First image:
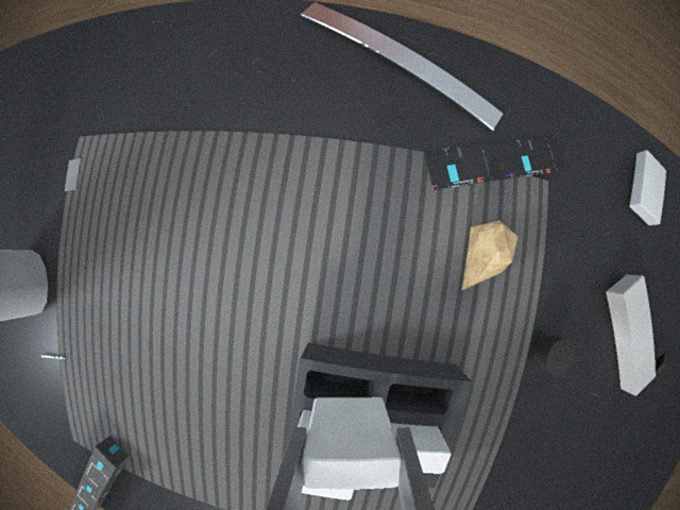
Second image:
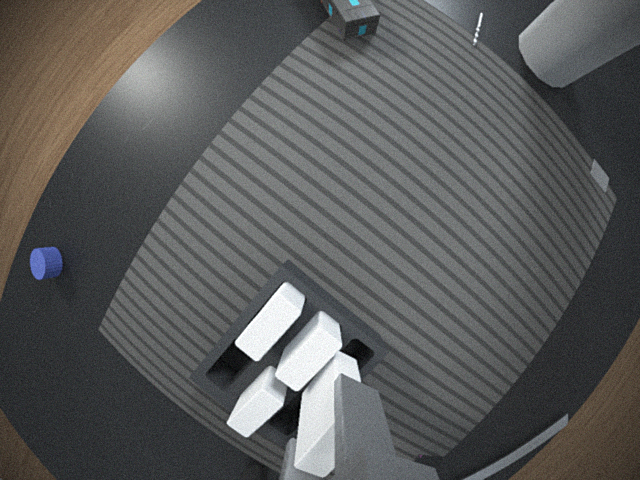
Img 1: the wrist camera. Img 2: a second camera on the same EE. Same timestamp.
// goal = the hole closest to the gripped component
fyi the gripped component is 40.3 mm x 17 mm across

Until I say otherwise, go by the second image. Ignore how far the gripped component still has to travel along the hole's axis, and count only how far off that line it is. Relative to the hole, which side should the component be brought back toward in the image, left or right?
Right
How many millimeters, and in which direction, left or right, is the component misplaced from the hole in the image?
10.3 mm, left
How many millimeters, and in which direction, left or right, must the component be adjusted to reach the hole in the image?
10.3 mm, right
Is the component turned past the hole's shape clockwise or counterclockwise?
counterclockwise
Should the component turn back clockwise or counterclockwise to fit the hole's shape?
clockwise
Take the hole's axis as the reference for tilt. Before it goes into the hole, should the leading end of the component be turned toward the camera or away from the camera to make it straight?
away
